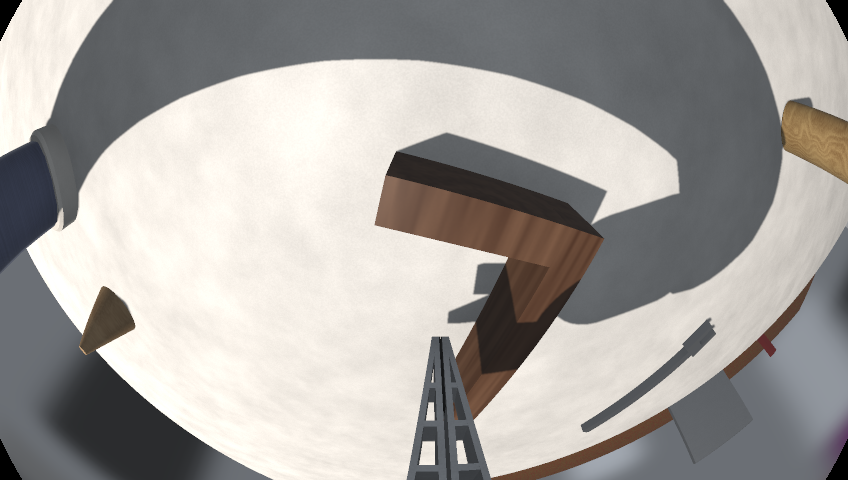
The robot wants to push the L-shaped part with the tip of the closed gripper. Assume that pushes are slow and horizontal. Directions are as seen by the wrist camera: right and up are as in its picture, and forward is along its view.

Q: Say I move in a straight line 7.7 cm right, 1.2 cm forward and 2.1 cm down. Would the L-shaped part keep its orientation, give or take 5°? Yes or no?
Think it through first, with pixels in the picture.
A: The push goes from [439, 342] to [568, 359].
In the picture, it goes mostly right.
The center of mass is at [492, 310].
The push's line passes below the center of mass.
Pushing right, below the center of mass, turns it counterclockwise.
Answer: No

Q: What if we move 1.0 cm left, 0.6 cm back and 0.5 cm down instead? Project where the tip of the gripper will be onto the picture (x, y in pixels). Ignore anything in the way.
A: [419, 357]

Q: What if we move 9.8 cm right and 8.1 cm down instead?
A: [586, 442]
